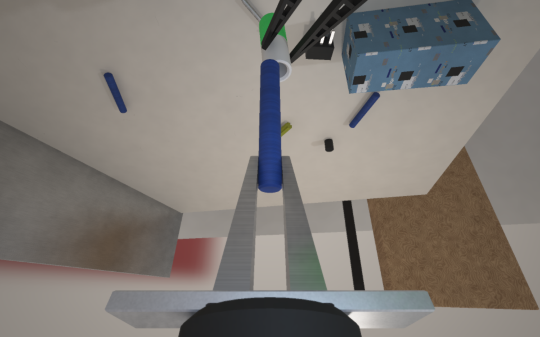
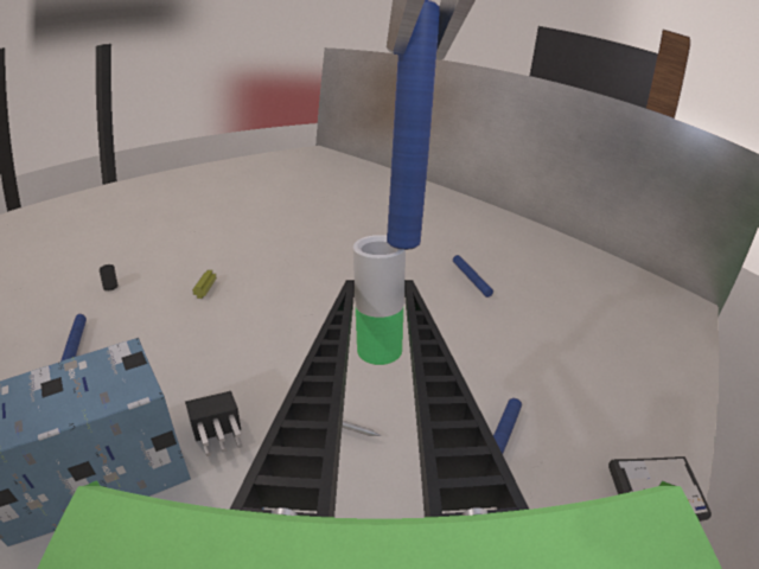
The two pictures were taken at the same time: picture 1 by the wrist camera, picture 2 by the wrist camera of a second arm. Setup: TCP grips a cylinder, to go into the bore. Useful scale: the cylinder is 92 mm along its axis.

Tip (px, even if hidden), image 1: [269, 65]
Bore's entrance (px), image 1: [277, 72]
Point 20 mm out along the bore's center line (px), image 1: [280, 92]
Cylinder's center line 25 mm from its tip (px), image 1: [269, 93]
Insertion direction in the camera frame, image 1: [-0.08, -0.90, 0.42]
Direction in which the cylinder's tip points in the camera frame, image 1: [0.00, -0.92, 0.40]
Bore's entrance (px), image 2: [379, 245]
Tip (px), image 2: [403, 244]
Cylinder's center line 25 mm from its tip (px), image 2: [408, 182]
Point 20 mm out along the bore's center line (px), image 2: [379, 198]
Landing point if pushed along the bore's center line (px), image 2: [403, 249]
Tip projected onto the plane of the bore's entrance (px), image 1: [269, 63]
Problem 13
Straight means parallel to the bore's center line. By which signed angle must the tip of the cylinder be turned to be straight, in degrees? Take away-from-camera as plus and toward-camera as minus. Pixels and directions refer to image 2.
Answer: +3.7°
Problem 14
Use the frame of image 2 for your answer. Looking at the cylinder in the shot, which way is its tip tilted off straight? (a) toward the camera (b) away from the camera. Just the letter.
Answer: a
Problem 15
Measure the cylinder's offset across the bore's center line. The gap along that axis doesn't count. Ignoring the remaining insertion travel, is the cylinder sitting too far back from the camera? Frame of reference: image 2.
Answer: No.
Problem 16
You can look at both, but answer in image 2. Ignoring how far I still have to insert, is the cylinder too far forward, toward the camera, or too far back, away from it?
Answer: It's too far forward.
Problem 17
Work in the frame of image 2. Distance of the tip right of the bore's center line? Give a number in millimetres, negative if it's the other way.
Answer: 9.5
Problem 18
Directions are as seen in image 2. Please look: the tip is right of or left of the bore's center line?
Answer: Right
